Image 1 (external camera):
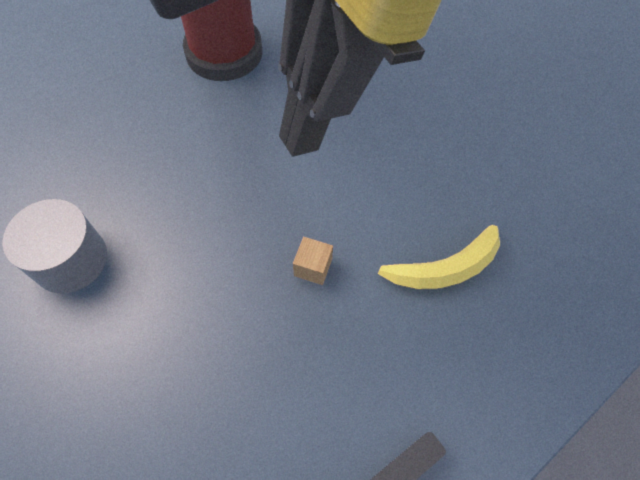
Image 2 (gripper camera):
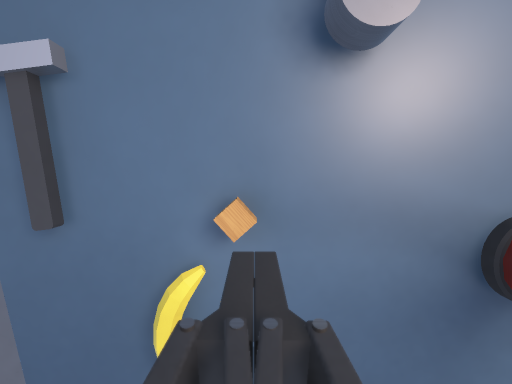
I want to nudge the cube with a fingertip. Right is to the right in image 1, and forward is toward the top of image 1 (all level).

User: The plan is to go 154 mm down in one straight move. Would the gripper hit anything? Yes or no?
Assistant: Yes
